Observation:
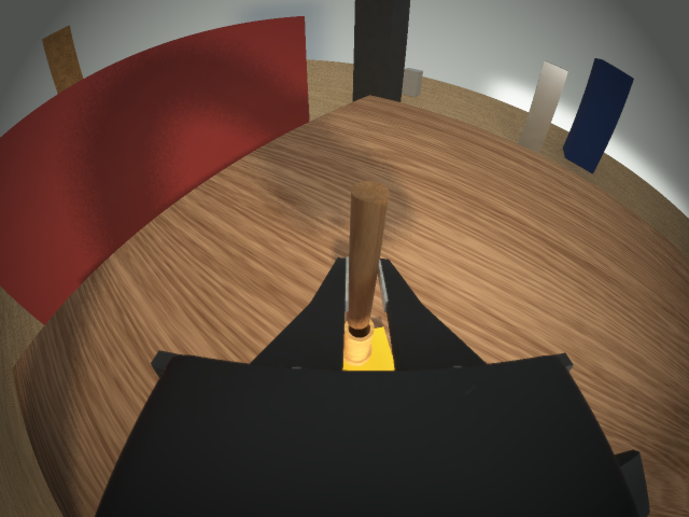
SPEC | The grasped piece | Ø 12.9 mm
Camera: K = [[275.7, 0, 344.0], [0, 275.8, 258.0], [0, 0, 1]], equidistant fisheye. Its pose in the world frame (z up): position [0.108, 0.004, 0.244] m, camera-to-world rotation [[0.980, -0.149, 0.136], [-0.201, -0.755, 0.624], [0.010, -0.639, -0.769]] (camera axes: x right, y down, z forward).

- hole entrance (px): (359, 327)
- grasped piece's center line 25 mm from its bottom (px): (360, 293)
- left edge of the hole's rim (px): (348, 326)
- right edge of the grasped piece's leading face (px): (369, 320)
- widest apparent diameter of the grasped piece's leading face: 23 px
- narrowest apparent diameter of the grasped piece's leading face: 20 px
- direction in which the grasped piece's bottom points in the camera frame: [-0.01, 0.68, 0.73]
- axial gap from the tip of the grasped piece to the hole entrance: 1.12 cm
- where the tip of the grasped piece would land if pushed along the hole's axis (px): (357, 327)
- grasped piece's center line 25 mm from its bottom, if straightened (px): (360, 295)

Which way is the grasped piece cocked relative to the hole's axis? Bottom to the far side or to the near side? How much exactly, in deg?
3° to the near side

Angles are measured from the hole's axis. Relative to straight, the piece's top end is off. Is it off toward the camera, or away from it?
away

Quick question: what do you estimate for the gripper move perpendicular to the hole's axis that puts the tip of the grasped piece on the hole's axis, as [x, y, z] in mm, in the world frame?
[1.2, -0.3, 0.0]

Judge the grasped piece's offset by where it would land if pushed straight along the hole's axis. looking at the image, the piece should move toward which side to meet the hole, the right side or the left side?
the right side

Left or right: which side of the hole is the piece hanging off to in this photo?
left

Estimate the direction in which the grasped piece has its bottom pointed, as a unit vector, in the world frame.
[-0.01, -0.06, -1.00]
